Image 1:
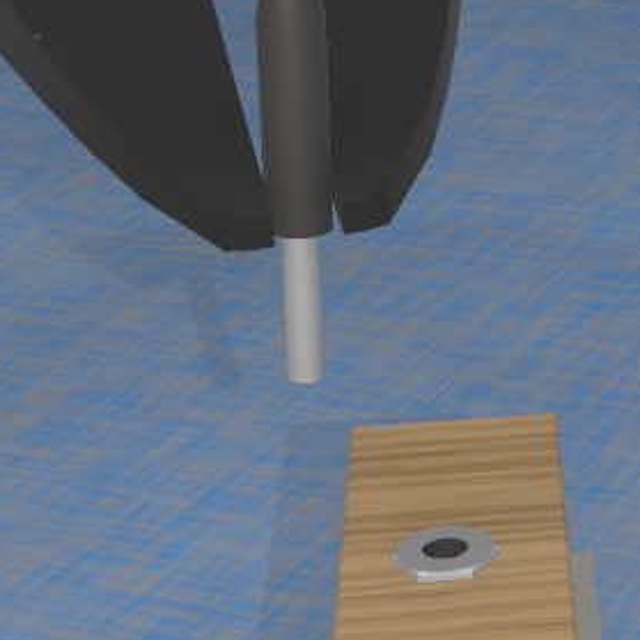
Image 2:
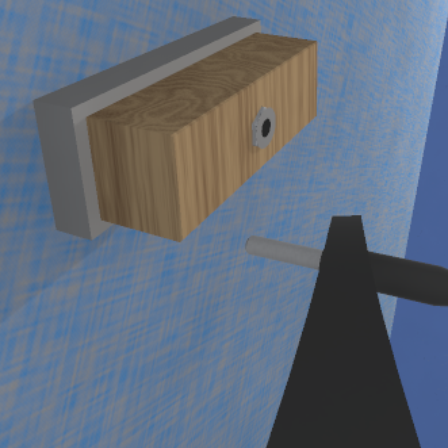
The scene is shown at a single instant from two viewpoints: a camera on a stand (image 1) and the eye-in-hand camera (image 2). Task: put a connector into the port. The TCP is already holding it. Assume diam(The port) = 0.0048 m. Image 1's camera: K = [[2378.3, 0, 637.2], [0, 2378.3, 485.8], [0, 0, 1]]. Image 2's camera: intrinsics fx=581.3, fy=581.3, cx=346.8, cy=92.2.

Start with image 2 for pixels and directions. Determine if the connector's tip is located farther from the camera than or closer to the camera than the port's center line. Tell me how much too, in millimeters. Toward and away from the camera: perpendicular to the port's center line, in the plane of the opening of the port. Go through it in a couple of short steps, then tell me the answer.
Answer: Image 2: tip at (248, 244), port at (265, 128)
Image 1: tip at (306, 381), port at (445, 548)
Let g be the gap along the axis, d the offset away from image 2's camera, and s the offset downward in image 2
s ≈ 26.3 mm
In image 2 it looks 1.5 mm out along the axis: 0.9 g + 0.43 d - 0.04 s = 1.5
In image 1 it looks 20.0 mm out along the axis: 0.88 g - 0.37 d + 0.28 s = 20.0
Solving: g = 9.0 mm, d = -12.8 mm
Answer: 12.8 mm closer
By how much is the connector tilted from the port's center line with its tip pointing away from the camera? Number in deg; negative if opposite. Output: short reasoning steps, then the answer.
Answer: If it were straight, the connector would be seen about 66° from end-on
It's seen about 62° from end-on
Its rear end leans 66 - 62 = 4° closer to the camera, so its tip points farther from the camera
Answer: 4
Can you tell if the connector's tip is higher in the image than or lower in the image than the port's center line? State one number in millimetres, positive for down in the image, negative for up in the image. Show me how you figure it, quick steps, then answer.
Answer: Tip at (248, 244), port at (265, 128)
Gap along the axis ≈ 9.0 mm
Pushed straight in, it lands at (212, 234)
Its miss has a component of 115.2 px down in the image
Scale that way ≈ 4.38 px/mm
Offset = 115.2 / 4.38 = 26.3 mm
Answer: 26.3
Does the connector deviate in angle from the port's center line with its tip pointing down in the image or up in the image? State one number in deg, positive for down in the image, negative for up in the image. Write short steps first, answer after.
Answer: Tip at (248, 244)
30 mm back along its center line: (382, 273)
If it were straight, that would be at (383, 280)
The difference has a component of 7.4 px up in the image
At about 5.3 px/mm, that's 7.4 / 5.3 = 1.4 mm
Its rear end leans asin(1.4 / 30) = 3° that way, so its tip points down in the image
Answer: 3
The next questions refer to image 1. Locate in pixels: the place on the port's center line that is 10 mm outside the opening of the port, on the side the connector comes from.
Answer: (437, 462)
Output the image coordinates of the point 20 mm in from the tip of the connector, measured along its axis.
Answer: (298, 209)
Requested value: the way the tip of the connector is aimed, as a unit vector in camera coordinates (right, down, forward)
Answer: [-0.02, 0.90, 0.43]
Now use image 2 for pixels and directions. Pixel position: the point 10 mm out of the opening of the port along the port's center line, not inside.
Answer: (302, 135)
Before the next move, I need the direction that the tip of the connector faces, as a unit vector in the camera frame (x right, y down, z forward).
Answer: [-0.93, -0.10, 0.35]
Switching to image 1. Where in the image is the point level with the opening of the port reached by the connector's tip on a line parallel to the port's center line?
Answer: (314, 453)
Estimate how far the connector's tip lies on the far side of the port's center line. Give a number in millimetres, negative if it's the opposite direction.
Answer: 26.2
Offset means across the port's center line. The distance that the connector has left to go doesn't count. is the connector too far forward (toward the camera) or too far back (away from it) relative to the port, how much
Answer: too far back, 26.2 mm
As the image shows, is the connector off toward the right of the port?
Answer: No
